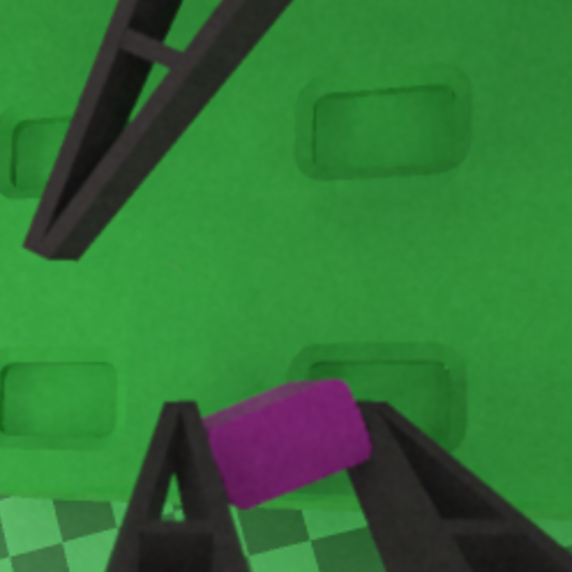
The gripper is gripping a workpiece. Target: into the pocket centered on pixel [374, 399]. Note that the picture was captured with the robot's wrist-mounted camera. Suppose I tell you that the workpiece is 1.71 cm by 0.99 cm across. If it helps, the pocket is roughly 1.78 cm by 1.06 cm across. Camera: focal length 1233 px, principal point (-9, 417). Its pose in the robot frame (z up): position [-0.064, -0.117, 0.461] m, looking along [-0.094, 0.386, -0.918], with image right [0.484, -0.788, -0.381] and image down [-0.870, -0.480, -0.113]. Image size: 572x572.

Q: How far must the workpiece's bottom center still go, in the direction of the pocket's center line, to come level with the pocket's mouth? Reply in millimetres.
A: Unclear when looking along the axis: probably 0 to 14 mm. A look from the side would help.
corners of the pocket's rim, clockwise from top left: (303, 358), (450, 357), (449, 443), (301, 440)
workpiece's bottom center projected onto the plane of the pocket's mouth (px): (256, 441)
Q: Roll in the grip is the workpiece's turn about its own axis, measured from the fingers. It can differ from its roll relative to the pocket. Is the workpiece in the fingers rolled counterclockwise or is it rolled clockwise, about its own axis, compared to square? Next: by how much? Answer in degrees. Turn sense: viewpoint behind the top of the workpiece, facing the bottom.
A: 23° counterclockwise
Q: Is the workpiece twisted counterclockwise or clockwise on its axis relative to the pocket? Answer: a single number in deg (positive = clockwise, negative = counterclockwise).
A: -24
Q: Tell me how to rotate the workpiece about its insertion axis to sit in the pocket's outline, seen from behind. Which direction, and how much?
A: Clockwise, 24 degrees
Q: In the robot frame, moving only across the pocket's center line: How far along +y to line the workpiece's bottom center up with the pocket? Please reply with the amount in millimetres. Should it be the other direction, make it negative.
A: -10.2
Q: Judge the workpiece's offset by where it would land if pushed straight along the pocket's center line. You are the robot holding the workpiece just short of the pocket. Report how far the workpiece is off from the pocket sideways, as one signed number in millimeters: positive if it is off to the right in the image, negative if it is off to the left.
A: -14.8 mm
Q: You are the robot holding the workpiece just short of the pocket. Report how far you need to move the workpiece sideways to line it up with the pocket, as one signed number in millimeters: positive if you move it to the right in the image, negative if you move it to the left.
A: +14.8 mm
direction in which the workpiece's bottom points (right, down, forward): [0.00, -0.01, 1.00]
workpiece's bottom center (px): (251, 439)
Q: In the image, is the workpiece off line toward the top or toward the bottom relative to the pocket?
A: Toward the bottom
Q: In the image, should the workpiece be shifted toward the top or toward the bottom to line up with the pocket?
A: Toward the top
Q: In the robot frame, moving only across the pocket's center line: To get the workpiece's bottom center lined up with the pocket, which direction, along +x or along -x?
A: +x
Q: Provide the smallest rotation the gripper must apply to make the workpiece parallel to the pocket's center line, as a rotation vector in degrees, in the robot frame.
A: [-23, -5, 0]
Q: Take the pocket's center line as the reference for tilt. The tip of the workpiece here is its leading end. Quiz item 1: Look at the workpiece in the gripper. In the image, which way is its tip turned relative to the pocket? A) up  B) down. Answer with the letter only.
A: A
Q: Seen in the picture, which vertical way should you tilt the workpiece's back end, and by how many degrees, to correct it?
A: Up, 8°
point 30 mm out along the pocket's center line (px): (346, 363)
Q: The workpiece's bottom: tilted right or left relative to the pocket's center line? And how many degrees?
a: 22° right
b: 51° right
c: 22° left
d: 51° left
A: c
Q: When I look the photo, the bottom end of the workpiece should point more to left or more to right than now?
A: right
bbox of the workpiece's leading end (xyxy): [174, 377, 328, 500]
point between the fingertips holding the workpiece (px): (270, 432)
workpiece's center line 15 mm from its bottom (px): (279, 443)
